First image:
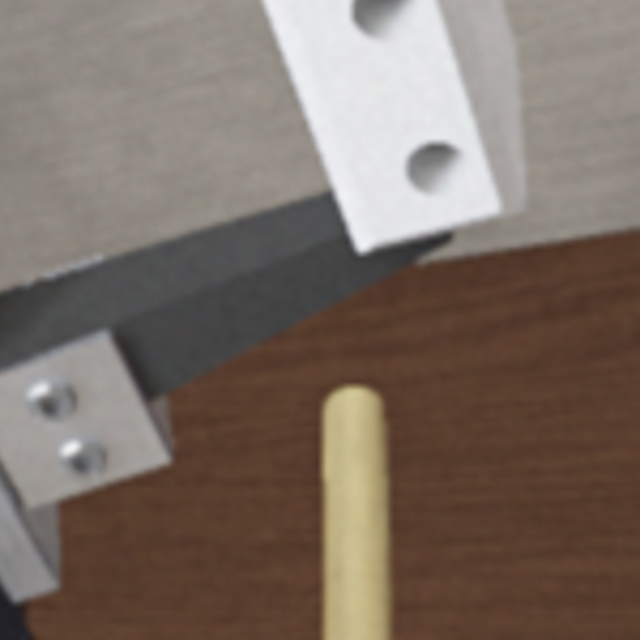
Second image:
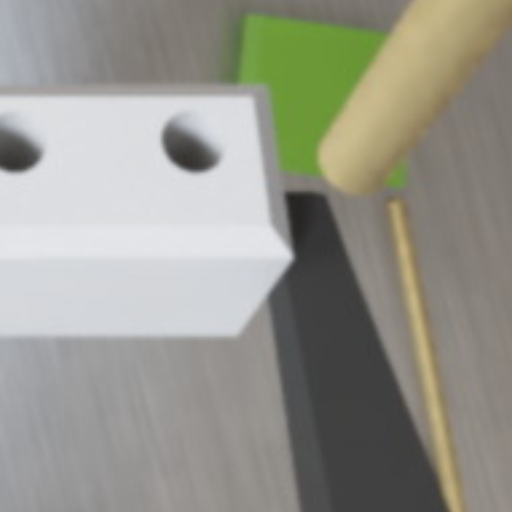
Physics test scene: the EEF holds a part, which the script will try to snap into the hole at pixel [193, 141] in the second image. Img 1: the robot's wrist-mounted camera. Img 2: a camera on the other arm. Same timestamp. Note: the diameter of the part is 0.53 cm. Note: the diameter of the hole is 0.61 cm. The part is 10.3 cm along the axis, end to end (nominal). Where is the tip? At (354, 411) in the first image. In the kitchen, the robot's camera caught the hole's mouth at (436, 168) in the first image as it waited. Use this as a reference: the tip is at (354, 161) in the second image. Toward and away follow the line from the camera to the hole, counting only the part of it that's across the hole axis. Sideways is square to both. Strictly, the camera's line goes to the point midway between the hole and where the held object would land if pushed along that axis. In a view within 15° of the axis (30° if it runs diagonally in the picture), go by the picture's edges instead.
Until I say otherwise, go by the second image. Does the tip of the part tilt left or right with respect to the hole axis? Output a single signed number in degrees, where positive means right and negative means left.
-0.5
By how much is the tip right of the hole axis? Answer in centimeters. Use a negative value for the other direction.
+1.20
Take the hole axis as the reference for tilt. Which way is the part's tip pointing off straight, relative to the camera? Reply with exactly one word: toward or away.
toward
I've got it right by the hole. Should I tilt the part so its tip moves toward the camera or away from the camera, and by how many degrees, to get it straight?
Tip away from the camera, 2.1°
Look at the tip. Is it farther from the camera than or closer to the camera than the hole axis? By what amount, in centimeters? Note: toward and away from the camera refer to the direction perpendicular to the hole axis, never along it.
Closer, 0.41 cm
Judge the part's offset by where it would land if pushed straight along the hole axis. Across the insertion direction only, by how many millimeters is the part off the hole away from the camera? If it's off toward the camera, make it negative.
-4.1 mm
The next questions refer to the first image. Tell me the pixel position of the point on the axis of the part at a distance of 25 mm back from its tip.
(359, 616)
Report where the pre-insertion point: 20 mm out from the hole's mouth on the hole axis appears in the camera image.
(439, 301)
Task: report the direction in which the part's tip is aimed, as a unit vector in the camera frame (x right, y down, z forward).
[-0.03, -0.74, 0.68]
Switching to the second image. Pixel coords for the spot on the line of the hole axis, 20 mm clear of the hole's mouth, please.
(229, 51)
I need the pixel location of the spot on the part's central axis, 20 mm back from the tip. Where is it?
(440, 40)
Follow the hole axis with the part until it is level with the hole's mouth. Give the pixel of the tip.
(291, 249)
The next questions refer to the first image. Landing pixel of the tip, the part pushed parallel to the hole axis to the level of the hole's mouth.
(358, 260)
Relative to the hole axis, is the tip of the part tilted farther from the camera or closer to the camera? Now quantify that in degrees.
Closer, 1.0 degrees
